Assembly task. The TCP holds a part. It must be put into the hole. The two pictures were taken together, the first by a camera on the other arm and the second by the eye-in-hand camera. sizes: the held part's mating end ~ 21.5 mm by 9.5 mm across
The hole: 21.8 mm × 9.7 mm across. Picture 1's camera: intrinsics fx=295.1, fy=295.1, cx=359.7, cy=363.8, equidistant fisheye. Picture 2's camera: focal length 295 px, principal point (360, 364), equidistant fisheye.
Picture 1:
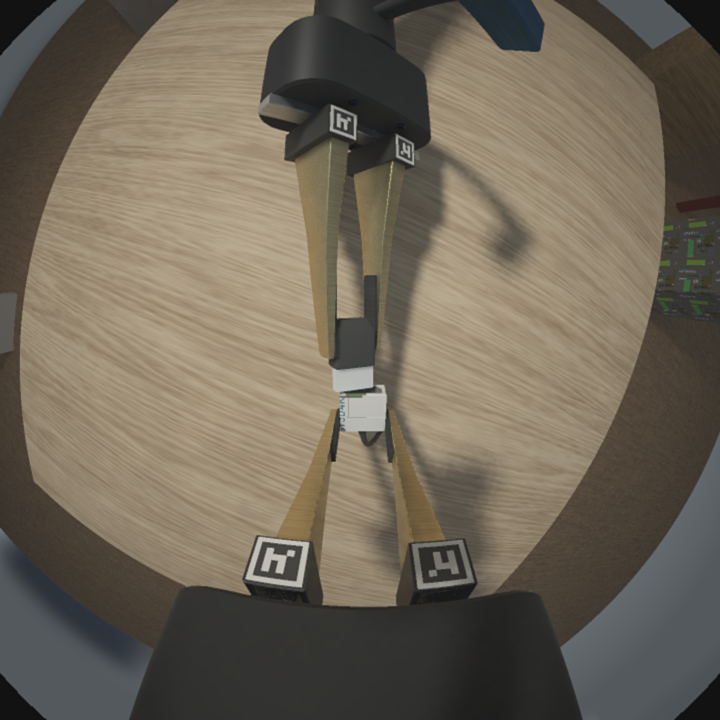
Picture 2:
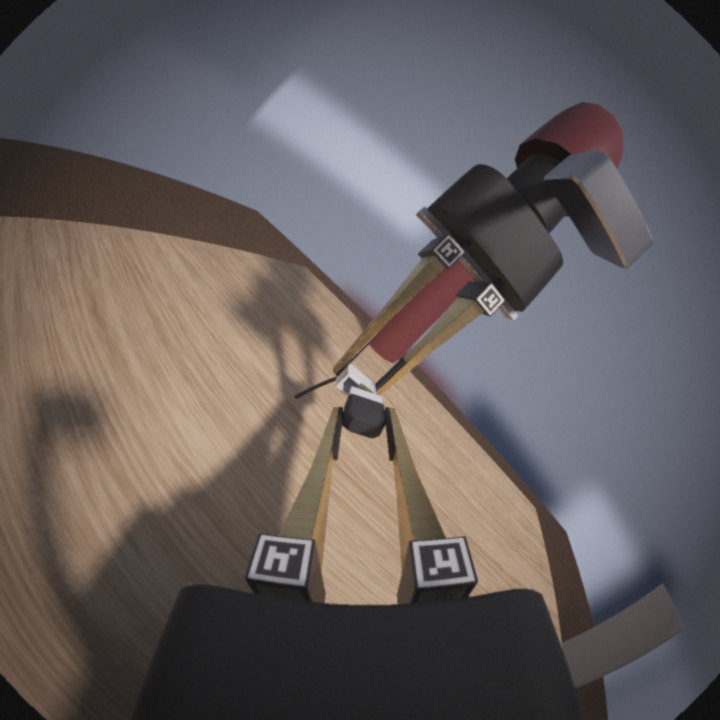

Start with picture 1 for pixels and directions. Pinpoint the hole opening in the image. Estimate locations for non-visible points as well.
(362, 389)
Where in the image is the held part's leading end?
(351, 387)
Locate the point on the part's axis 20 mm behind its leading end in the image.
(351, 352)
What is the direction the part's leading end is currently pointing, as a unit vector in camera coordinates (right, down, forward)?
[0.00, 0.96, 0.26]
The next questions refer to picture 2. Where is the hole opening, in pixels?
(356, 391)
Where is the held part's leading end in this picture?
(364, 397)
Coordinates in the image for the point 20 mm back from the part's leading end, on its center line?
(364, 412)
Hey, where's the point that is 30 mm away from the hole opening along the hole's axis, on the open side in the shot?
(357, 411)
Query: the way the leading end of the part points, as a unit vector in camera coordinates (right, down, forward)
[0.02, -0.36, 0.93]
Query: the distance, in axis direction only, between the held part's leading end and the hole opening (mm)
2
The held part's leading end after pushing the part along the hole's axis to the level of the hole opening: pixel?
(364, 396)
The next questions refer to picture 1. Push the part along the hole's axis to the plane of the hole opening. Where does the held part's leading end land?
(351, 390)
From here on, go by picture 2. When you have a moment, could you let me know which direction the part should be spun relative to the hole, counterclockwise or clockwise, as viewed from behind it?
Clockwise
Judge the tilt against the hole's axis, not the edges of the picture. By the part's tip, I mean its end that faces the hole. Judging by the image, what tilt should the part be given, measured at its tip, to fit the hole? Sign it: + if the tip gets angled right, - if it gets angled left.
-3°
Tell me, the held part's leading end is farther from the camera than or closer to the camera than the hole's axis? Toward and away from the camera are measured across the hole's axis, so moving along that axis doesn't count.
Farther
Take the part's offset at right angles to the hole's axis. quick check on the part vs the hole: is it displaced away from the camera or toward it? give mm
away from the camera, 4 mm
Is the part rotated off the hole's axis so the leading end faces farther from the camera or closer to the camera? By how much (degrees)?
4° closer
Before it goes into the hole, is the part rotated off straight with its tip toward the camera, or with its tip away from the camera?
It's rotated with its tip toward the camera.
